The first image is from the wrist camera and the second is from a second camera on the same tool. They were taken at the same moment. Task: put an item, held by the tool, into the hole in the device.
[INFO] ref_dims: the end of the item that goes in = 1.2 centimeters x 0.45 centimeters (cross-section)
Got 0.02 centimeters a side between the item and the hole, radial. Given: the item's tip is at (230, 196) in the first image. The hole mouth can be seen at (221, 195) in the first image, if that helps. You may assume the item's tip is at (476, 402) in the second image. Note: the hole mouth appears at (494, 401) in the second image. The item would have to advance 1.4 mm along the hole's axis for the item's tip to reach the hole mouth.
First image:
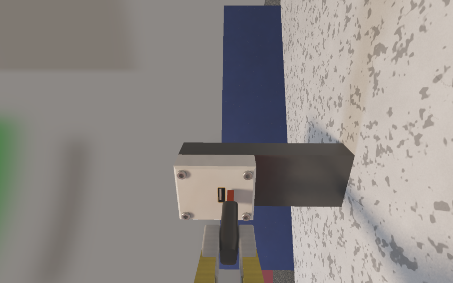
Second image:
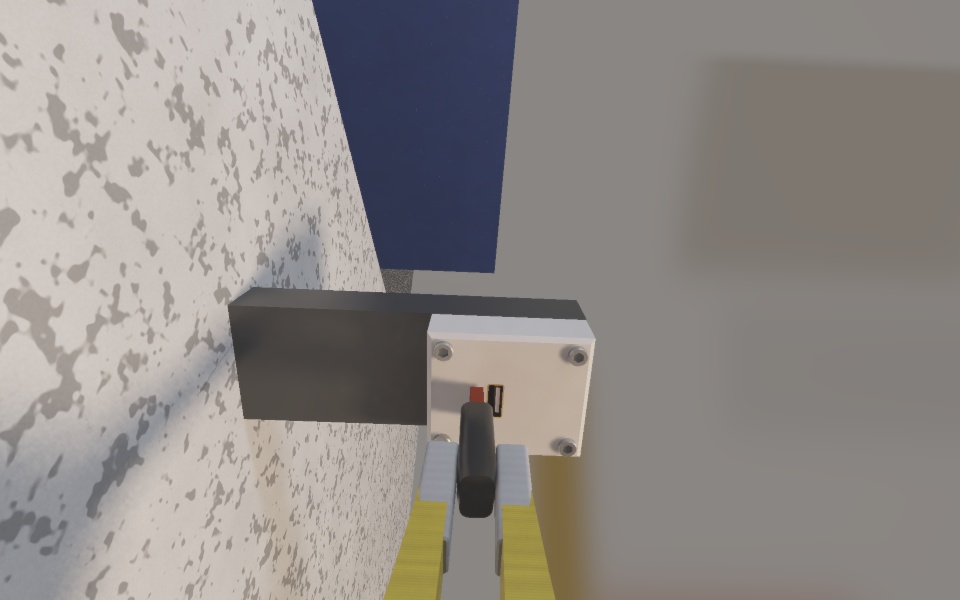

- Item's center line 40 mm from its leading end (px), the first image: (228, 247)
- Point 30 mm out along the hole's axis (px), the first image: (219, 228)
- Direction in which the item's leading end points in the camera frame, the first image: [0.03, -0.45, 0.89]
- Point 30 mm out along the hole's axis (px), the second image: (497, 459)
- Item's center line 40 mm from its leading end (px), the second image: (476, 481)
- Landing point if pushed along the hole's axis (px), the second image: (476, 400)
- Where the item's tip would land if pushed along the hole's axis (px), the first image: (230, 195)
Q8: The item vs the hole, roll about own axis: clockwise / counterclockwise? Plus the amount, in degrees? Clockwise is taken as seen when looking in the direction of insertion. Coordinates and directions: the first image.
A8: 0°
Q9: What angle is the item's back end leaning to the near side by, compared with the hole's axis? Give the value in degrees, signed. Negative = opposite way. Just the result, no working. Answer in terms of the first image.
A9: -2
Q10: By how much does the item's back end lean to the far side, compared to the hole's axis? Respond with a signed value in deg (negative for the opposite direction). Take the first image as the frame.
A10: +2
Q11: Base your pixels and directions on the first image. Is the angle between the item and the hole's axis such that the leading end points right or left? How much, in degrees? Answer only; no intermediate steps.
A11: Right, 1°
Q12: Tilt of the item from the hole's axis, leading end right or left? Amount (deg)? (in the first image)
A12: Right, 1°
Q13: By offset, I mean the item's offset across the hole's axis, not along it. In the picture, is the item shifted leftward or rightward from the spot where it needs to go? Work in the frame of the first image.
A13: It's shifted rightward.
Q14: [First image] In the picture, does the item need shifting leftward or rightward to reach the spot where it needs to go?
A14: It needs shifting leftward.
